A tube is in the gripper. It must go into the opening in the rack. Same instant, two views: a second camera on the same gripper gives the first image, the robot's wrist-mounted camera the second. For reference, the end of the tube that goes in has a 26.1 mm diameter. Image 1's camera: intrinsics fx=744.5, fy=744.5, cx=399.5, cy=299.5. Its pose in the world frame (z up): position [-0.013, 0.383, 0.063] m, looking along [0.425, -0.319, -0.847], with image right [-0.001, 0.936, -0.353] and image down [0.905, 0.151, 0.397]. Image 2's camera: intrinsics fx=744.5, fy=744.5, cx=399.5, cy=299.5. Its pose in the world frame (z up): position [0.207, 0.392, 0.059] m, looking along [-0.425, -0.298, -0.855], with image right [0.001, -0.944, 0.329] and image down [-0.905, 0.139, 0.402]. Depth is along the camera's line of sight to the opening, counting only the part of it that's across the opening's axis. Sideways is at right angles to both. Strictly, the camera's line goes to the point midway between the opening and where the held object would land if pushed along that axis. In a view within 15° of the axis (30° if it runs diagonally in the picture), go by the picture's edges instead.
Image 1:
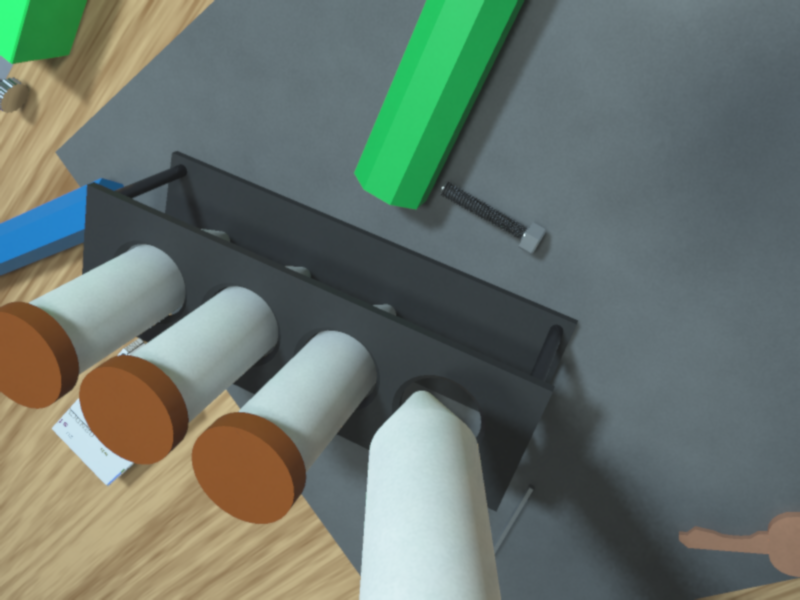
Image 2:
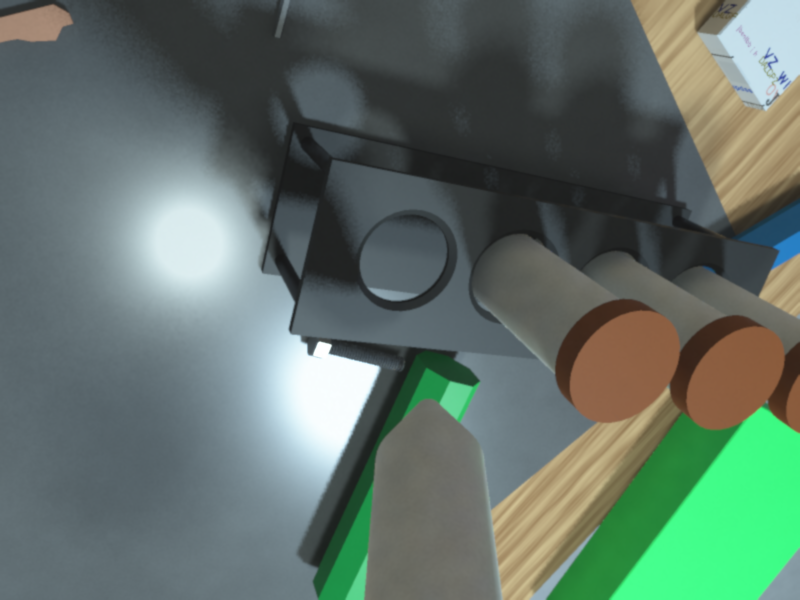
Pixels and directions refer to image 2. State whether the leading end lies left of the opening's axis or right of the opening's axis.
left

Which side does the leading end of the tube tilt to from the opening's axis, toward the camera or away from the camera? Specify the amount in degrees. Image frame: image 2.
away, 12°

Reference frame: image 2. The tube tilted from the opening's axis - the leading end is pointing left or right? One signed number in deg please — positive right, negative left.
17

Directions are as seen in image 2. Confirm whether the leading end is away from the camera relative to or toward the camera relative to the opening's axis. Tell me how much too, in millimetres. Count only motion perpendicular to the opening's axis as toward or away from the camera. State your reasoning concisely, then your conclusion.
Image 2: leading end at (428, 409), opening at (407, 261)
Image 1: leading end at (421, 401), opening at (437, 418)
Let g be the gap along the axis, d the offset away from image 2's camera, and s the offset to the right in image 2
s ≈ -21.1 mm
In image 2 it looks 32.6 mm out along the axis: 0.49 g + 0.87 d + 0.09 s = 32.6
In image 1 it looks -1.7 mm out along the axis: 0.61 g - 0.42 d + 0.67 s = -1.7
Solving: g = 34.4 mm, d = 20.3 mm
Final answer: away, 20.3 mm
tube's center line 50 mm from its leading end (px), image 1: (427, 534)
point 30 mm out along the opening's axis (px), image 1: (405, 473)
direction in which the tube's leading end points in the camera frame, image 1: [0.00, -0.43, 0.90]
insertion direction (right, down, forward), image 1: [0.35, -0.40, 0.85]
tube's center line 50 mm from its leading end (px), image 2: (431, 543)
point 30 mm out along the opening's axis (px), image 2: (446, 303)
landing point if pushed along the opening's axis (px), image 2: (388, 350)
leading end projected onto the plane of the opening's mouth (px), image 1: (458, 343)
